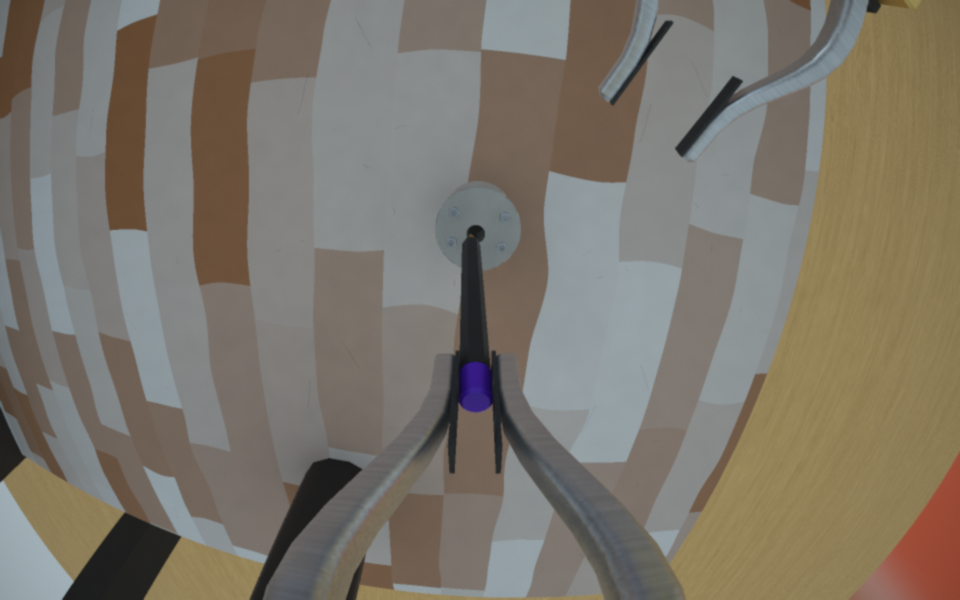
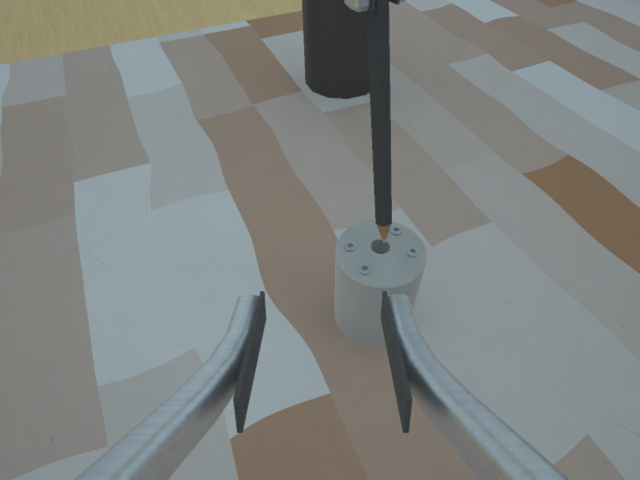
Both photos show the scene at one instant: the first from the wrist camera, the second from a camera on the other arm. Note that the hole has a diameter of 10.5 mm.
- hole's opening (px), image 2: (380, 246)
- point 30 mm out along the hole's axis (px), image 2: (385, 205)

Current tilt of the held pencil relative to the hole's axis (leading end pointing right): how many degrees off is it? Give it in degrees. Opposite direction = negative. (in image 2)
7
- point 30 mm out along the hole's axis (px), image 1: (475, 245)
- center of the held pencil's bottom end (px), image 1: (470, 235)
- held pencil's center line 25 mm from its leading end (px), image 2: (383, 204)

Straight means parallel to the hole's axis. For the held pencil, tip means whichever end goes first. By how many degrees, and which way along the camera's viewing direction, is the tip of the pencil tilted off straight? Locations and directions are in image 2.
6° toward the camera

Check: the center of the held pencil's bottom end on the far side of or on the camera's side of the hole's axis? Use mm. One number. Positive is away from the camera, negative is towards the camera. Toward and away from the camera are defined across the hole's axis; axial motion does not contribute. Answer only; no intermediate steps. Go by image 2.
2.0
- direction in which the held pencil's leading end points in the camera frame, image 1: [-0.02, -0.49, 0.87]
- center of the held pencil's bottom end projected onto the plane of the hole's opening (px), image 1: (470, 234)
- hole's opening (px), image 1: (475, 234)
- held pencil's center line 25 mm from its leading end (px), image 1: (471, 252)
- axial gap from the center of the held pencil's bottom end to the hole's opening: 1.5 mm
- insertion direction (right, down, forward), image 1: [0.00, -0.34, 0.94]
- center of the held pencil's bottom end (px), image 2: (384, 242)
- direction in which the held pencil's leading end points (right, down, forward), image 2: [0.11, 0.76, 0.64]
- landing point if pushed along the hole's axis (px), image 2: (384, 244)
